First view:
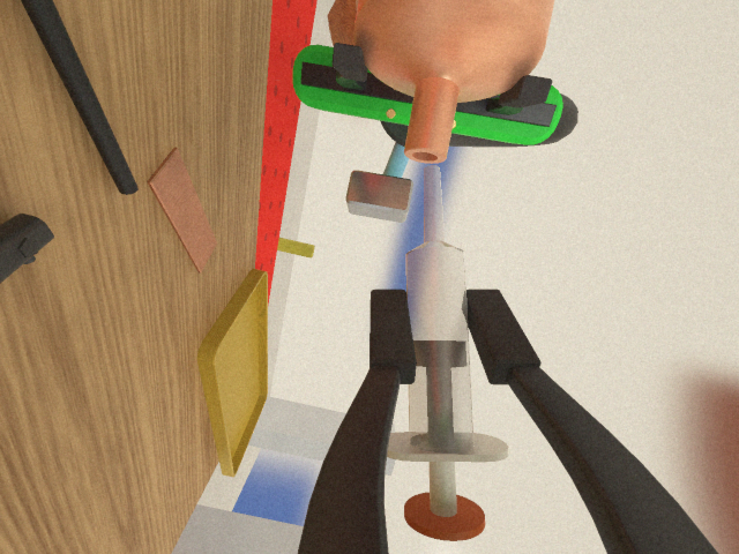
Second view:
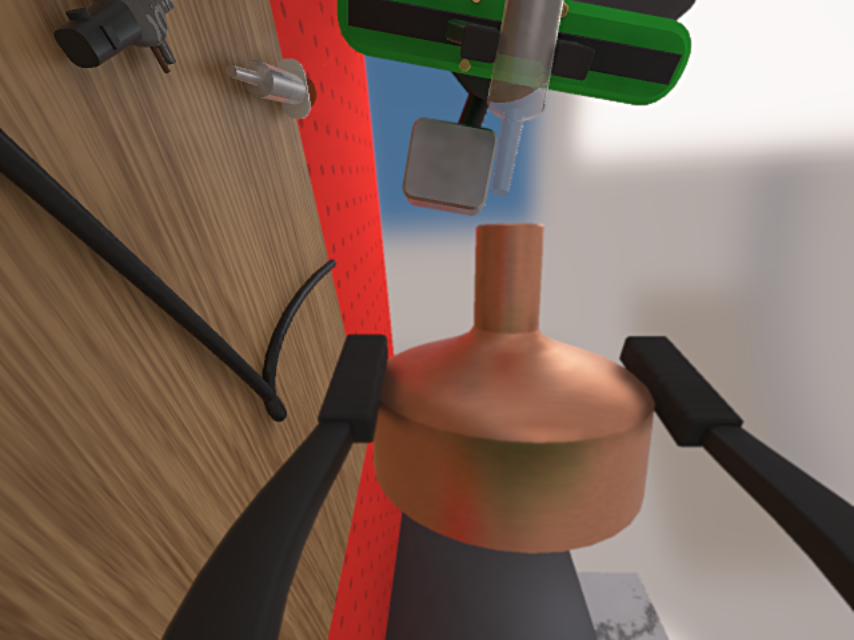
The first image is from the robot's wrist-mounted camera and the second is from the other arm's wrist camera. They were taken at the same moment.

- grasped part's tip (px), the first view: [431, 169]
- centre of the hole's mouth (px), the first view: [424, 156]
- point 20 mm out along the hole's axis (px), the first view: [414, 214]
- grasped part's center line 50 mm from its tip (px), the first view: [437, 349]
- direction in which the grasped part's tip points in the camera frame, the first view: [0.00, -0.98, 0.18]
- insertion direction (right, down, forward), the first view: [0.18, -0.98, -0.06]
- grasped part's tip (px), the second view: [499, 192]
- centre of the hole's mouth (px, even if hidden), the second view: [509, 225]
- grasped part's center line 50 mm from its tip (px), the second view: [531, 16]
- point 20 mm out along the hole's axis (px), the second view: [513, 127]
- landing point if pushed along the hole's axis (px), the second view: [498, 229]
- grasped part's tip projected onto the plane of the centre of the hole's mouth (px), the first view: [438, 134]
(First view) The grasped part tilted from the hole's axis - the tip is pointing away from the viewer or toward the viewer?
away
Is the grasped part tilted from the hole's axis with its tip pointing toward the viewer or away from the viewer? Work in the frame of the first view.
away
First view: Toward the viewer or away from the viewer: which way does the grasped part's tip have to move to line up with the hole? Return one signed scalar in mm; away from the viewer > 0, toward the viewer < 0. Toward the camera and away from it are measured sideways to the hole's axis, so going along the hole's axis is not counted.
+20.4
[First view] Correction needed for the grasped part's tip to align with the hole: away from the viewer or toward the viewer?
away
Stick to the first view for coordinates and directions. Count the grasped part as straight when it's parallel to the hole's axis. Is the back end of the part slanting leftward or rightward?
It slants rightward.
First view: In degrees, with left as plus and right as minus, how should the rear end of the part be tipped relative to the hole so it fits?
+11°
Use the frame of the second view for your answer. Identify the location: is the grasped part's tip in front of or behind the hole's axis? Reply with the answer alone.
behind
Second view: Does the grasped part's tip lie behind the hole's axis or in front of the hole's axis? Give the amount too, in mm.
behind, 20.5 mm
